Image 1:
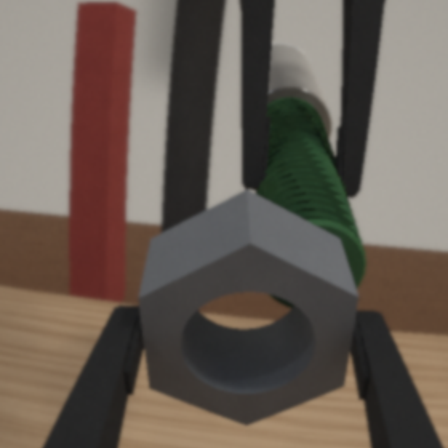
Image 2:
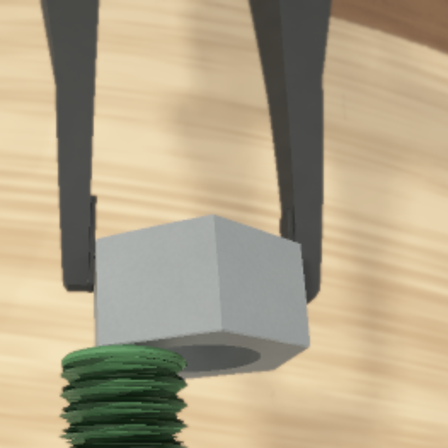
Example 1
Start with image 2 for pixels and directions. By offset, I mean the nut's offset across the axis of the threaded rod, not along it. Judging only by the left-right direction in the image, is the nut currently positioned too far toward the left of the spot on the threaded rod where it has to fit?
No
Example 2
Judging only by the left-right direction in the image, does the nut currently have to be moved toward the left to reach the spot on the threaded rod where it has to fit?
Yes
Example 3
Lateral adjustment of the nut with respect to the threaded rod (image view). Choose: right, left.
Left
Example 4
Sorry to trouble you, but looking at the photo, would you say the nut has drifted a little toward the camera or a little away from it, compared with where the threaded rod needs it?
away
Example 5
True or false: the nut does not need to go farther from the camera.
True
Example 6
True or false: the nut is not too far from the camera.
False
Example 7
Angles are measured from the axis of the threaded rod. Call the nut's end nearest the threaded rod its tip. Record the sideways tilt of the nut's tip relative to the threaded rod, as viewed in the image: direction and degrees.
Right, 2°
